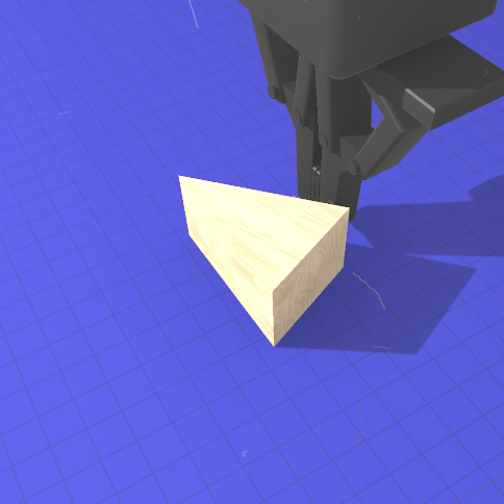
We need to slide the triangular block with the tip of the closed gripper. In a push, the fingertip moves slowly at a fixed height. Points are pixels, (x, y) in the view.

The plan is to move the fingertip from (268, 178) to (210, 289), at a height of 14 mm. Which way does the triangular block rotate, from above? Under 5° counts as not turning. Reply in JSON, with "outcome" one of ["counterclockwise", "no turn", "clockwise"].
{"outcome": "counterclockwise"}
